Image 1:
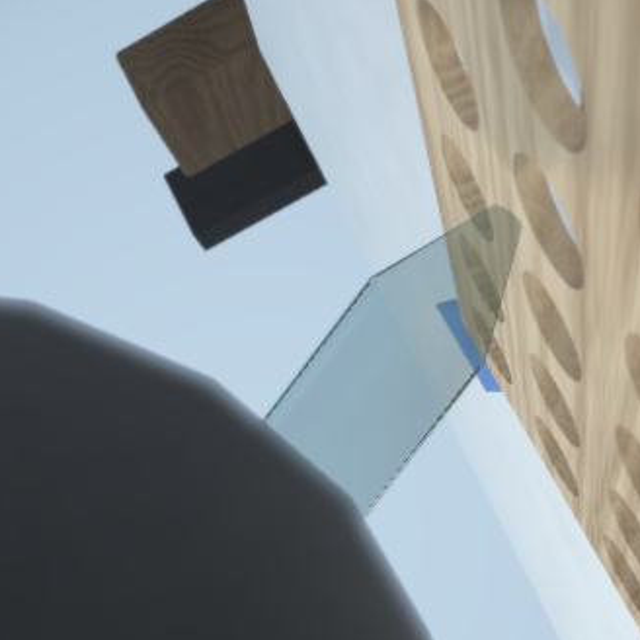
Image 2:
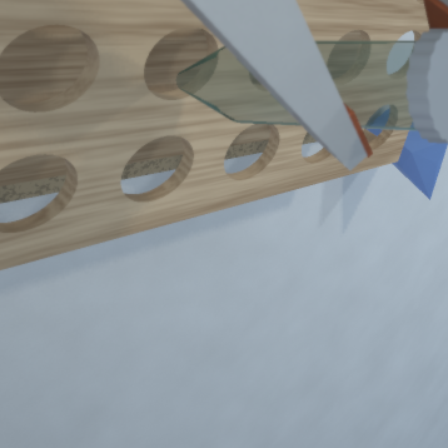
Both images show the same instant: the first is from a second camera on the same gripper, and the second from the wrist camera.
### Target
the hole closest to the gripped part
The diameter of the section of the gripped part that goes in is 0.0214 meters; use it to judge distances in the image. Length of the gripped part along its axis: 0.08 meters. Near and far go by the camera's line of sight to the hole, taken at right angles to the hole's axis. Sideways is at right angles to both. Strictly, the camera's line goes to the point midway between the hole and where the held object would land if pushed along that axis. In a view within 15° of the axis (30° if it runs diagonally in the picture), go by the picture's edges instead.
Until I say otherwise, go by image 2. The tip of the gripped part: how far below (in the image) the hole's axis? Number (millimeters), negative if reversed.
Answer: 3.5
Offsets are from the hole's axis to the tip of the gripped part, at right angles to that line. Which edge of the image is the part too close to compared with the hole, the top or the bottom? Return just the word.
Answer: bottom
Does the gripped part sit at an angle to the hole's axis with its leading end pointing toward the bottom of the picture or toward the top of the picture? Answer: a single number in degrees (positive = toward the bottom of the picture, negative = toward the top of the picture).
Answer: 25
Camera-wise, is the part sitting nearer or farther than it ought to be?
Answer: nearer
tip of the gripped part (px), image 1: (507, 216)
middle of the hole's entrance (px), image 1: (547, 222)
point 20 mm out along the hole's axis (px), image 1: (425, 286)
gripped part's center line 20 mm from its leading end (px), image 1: (423, 326)
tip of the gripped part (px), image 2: (184, 80)
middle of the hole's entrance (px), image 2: (183, 64)
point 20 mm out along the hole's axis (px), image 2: (232, 96)
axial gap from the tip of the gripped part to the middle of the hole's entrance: 5.1 mm
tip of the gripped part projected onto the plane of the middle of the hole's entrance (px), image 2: (171, 72)
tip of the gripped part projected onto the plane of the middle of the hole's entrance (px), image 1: (539, 199)
